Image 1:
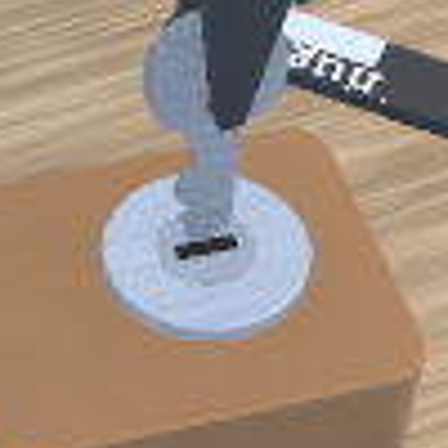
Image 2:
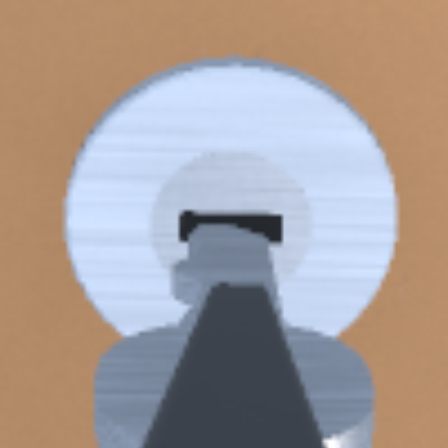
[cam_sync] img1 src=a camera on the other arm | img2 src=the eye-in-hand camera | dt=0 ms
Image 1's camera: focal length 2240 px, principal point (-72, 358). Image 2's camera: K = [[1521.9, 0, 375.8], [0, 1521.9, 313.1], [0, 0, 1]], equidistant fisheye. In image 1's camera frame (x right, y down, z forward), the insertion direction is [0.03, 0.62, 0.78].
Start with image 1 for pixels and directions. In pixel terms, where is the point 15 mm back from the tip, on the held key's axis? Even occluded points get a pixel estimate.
(205, 160)

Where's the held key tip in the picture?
(197, 235)

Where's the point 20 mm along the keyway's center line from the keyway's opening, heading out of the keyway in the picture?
(215, 153)

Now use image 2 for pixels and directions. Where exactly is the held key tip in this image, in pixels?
(215, 237)

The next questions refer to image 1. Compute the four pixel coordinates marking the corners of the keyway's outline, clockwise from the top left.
(172, 246), (233, 233), (239, 248), (178, 260)

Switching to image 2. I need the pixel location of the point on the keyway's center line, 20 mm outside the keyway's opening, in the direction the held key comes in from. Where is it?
(234, 328)

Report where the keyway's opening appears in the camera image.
(231, 227)

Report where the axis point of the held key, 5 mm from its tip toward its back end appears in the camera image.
(217, 259)

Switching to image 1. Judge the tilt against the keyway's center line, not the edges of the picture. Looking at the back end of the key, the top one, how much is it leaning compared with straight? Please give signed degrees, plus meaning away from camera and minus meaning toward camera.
+3.3°

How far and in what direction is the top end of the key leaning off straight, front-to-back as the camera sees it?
3.3° away from the camera

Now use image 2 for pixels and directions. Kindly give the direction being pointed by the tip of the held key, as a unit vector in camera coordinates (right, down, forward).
[-0.14, -0.41, 0.90]

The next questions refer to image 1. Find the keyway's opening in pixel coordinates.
(205, 247)

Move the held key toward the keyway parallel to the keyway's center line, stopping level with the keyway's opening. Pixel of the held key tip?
(195, 248)

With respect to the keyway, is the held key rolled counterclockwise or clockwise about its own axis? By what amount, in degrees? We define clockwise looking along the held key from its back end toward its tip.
0.8° counterclockwise

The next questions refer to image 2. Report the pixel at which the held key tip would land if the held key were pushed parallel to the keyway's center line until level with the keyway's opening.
(215, 225)

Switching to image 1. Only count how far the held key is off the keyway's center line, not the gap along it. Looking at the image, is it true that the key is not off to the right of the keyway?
Yes

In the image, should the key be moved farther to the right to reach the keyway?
Yes
